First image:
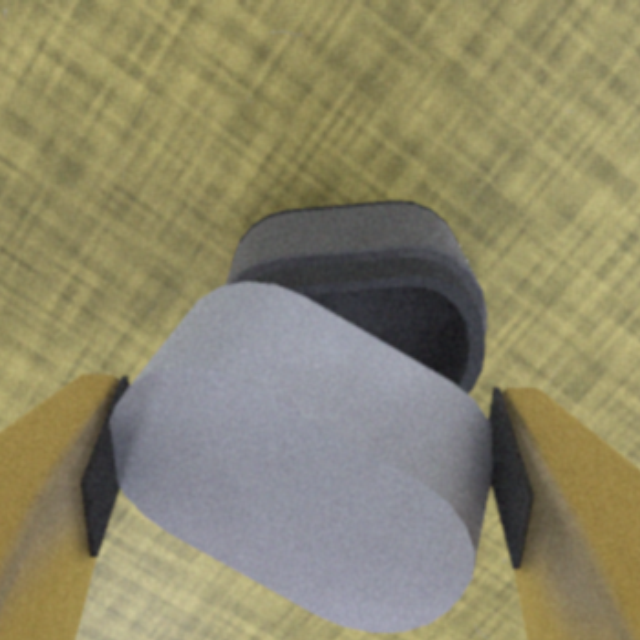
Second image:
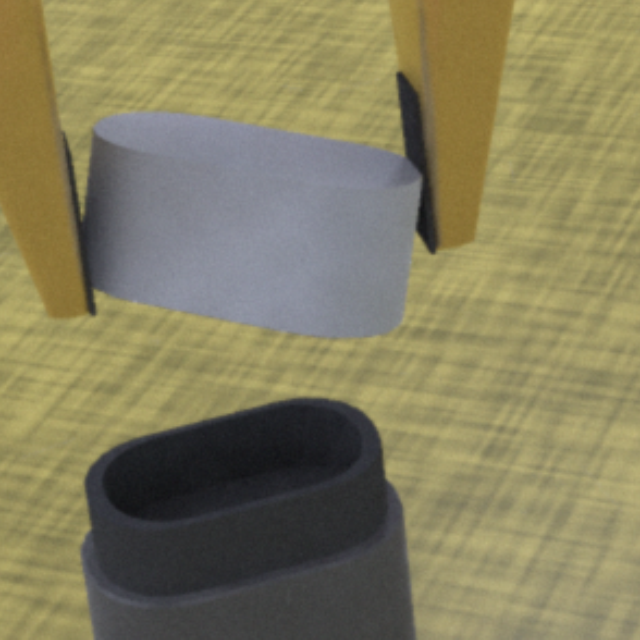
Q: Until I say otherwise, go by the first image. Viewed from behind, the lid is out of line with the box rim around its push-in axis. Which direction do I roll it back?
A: Counterclockwise
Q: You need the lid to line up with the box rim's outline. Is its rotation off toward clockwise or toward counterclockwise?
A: It's off toward clockwise.
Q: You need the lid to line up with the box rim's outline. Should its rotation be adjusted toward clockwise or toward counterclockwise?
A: It should be adjusted toward counterclockwise.
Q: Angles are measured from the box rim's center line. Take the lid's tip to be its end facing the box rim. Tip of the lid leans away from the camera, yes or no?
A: No
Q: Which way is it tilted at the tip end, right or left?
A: right
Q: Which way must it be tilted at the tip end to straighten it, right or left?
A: left
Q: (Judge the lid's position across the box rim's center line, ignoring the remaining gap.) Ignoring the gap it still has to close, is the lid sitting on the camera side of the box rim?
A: Yes
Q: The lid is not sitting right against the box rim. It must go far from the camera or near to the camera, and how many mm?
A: Far from the camera, by 4.0 mm.
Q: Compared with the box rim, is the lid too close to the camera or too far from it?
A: Too close
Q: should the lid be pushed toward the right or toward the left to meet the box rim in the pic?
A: toward the right
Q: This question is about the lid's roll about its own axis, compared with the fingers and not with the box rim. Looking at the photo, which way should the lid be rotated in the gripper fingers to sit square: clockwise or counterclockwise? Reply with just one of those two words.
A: counterclockwise
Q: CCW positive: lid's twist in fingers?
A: -24°
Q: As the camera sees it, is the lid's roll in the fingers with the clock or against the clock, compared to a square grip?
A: with the clock
